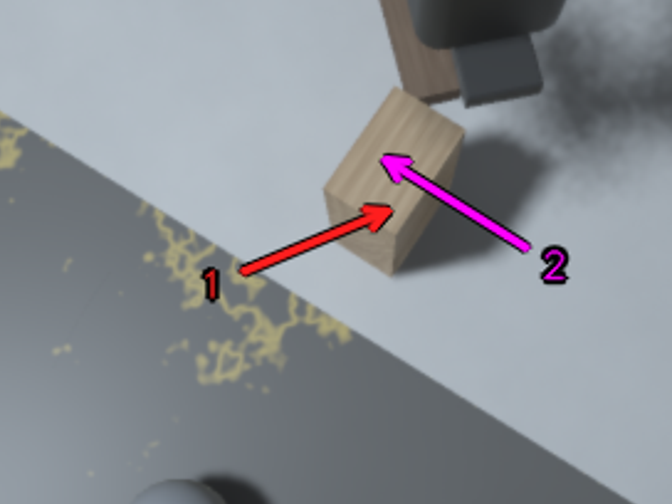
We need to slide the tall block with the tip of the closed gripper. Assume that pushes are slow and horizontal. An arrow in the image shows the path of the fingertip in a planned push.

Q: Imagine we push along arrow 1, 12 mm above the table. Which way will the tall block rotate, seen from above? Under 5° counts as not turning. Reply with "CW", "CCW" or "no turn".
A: no turn
